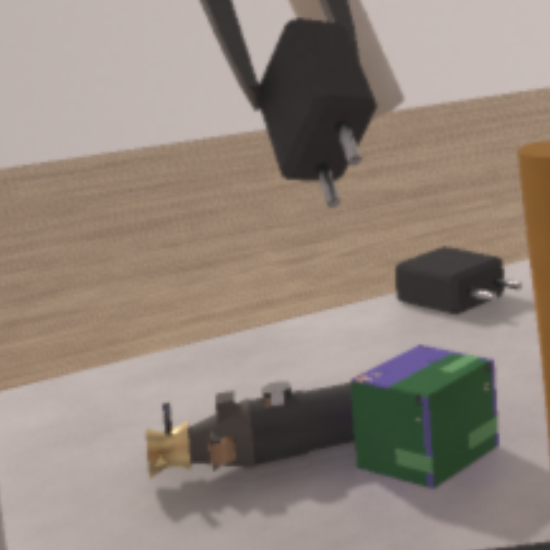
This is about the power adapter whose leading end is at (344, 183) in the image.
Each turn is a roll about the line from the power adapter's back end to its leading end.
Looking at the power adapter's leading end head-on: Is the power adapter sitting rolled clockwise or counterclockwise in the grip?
clockwise
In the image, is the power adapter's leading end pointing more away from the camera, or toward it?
toward
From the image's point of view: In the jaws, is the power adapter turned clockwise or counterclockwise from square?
clockwise
